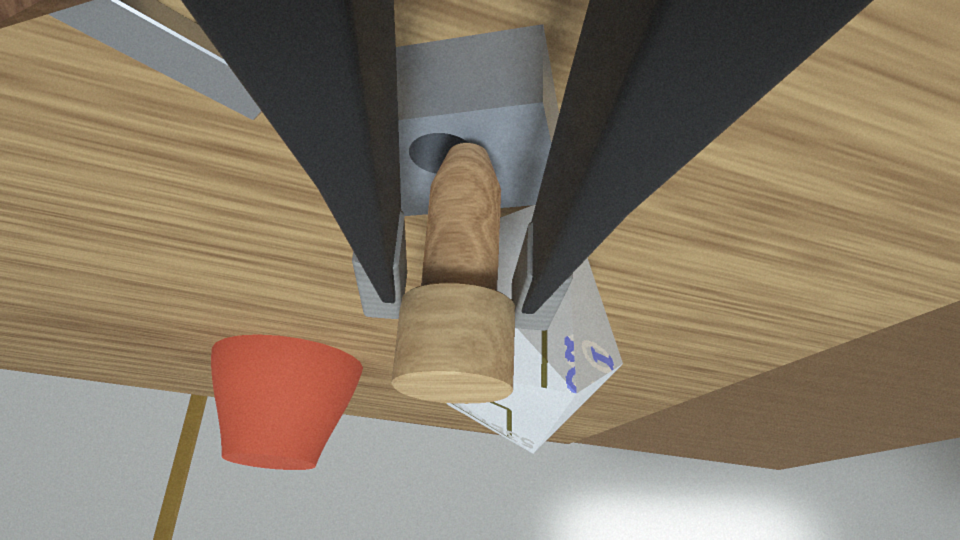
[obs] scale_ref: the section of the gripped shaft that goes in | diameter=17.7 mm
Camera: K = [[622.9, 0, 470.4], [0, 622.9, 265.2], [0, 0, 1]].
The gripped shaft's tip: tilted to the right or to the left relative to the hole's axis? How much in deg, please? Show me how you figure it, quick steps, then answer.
Tip at (468, 155)
50 mm back along its center line: (455, 340)
If it were straight, that would be at (455, 337)
The difference has a component of 0.7 px to the right
At about 4.5 px/mm, that's 0.7 / 4.5 = 0.2 mm
Its back end leans asin(0.2 / 50) = 0° that way
Answer: 0°
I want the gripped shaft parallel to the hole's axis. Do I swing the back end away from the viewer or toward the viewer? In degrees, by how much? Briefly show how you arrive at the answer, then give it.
If it were straight, the gripped shaft would be seen about 53° from end-on
It's seen about 55° from end-on
Its back end leans 55 - 53 = 2° away from the viewer, so its tip points toward the viewer
Answer: Toward, 2°
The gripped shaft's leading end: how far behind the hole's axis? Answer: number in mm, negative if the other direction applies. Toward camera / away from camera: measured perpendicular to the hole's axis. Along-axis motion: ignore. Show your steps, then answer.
Tip at (468, 155), hole at (442, 154)
Gap along the axis ≈ 3.3 mm
Pushed straight in, it lands at (468, 144)
Its miss has a component of 12.3 px toward the viewer
Scale that way ≈ 2.35 px/mm
Offset = 12.3 / 2.35 = 5.2 mm
Answer: -5.2
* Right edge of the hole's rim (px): (476, 157)
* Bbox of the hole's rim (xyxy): [408, 132, 476, 174]
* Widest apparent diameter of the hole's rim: 68 px
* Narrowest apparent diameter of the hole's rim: 41 px
